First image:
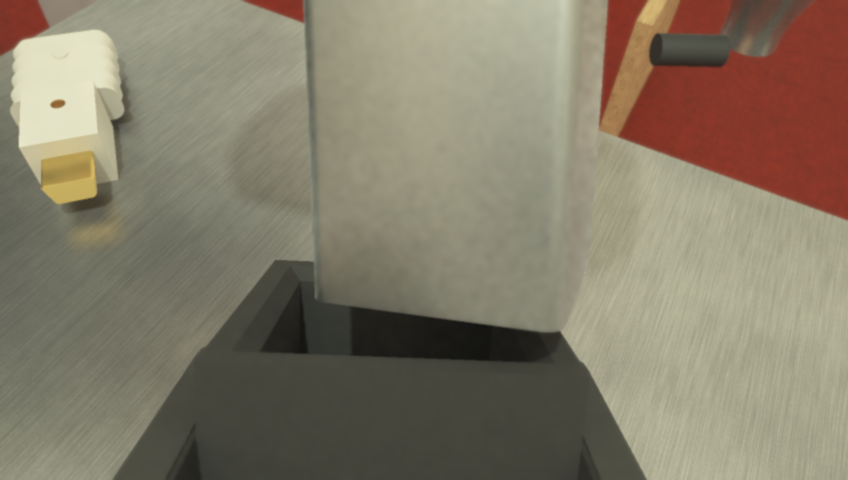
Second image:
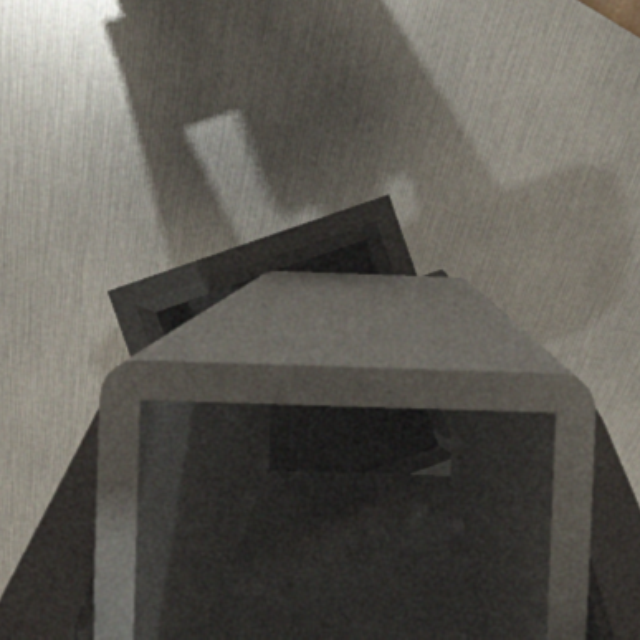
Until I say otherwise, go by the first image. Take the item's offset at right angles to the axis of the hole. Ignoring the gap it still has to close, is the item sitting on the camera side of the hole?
Yes

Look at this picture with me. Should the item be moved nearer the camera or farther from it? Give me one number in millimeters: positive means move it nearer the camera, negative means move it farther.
-2.1 mm

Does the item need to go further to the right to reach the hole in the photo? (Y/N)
N

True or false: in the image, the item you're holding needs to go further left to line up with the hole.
True

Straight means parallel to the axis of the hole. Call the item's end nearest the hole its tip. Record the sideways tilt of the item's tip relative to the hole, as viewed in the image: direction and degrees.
Right, 3°

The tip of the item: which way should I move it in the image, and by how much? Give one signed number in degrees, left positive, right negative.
3°

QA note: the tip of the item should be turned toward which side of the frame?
Left

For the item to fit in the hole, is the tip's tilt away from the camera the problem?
Yes
